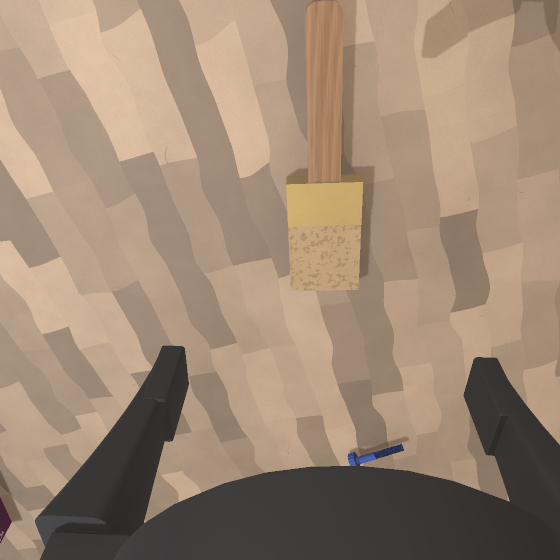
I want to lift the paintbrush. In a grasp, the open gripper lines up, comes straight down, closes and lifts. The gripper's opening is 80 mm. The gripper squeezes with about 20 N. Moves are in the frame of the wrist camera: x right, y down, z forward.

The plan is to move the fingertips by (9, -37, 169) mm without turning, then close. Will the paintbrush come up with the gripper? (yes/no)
yes

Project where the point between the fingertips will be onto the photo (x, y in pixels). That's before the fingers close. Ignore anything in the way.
(316, 263)

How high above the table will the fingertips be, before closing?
4 mm

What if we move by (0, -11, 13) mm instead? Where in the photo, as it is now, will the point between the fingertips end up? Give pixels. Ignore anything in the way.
(322, 327)

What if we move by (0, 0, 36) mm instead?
(317, 352)

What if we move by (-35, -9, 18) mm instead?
(213, 334)

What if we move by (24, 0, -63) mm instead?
(517, 444)

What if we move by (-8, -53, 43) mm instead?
(293, 206)

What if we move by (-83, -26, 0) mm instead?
(36, 281)

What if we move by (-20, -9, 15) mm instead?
(259, 332)

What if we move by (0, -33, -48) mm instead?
(350, 242)
